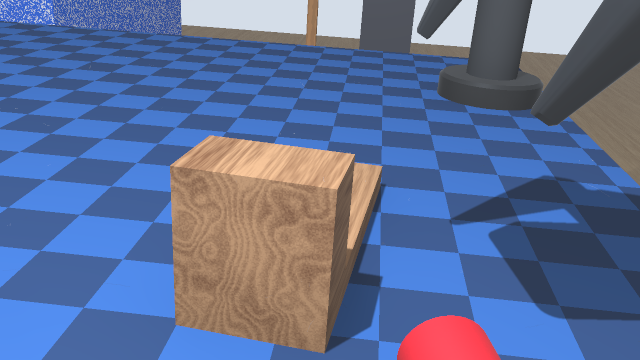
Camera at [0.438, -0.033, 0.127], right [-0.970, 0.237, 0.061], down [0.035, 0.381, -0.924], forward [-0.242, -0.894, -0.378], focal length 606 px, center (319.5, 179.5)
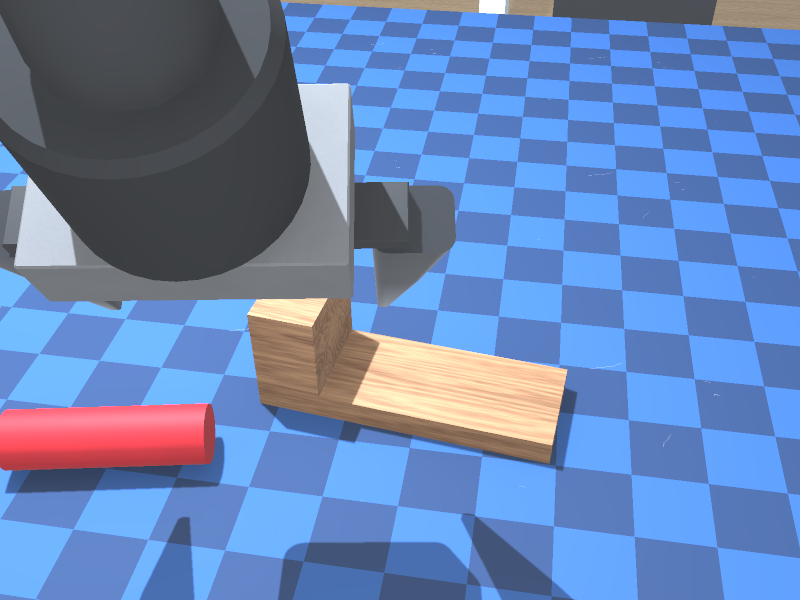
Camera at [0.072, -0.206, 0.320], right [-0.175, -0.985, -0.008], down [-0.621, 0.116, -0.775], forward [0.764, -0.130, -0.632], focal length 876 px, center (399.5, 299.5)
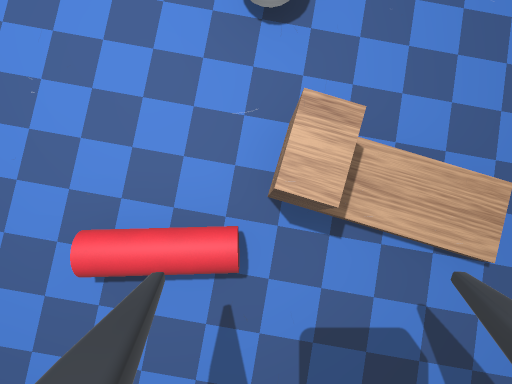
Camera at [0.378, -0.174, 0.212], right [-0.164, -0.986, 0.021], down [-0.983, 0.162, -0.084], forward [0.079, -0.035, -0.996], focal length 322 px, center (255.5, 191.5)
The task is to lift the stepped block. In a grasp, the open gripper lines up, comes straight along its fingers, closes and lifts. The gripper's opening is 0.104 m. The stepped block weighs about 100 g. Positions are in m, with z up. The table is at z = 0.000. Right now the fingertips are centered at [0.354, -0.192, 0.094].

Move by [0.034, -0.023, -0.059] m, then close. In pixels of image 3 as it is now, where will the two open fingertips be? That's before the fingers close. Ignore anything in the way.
[225, 189] and [411, 190]

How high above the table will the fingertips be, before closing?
0.035 m

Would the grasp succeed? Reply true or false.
true

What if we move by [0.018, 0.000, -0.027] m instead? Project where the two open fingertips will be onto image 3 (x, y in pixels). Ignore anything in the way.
[174, 226] and [406, 226]

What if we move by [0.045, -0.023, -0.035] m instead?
[218, 161] and [433, 162]
